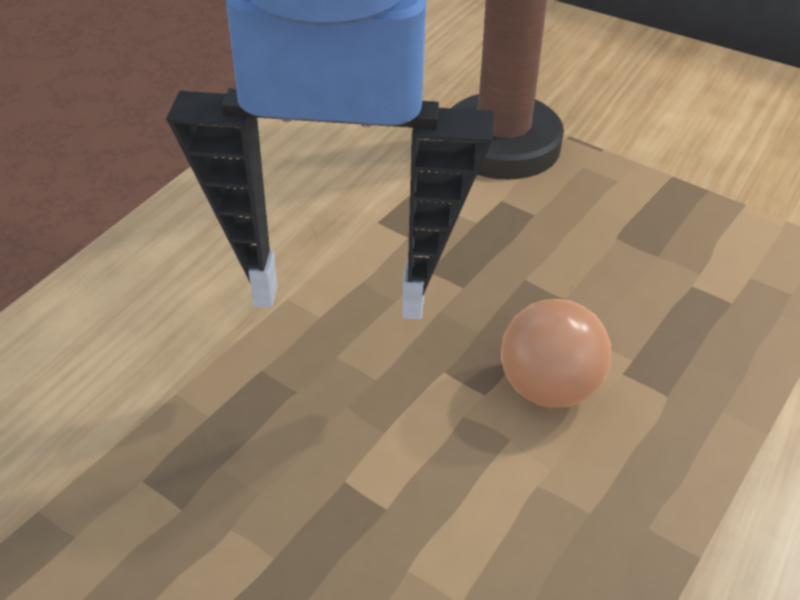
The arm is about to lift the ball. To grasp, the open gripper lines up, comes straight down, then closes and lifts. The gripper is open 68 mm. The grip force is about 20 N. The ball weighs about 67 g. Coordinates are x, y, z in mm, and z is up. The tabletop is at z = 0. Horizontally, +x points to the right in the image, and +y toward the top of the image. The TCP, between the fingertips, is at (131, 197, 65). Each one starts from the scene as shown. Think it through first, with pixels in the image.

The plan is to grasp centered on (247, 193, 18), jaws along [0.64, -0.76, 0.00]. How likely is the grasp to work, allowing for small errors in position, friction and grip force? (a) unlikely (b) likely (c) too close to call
Open fingertips: (506, 336) and (595, 406)
Their height above the table: 18 mm
Way in: clear.
The fingers overlap it by 42 mm from their tips.
Width at the pads: 59 mm
Once gripped, the pads press on it head-on.
Weight: about 67 g
Center of mass: (555, 353), 3 mm horizontally from the middle of where it's gripped
The pads can hold that.
Answer: b

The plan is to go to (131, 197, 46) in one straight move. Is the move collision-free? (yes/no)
Path of the gripper's tip: (339, 302) to (340, 327)
Height above the table: 65 mm to 46 mm
Nothing is in the way.
Answer: yes
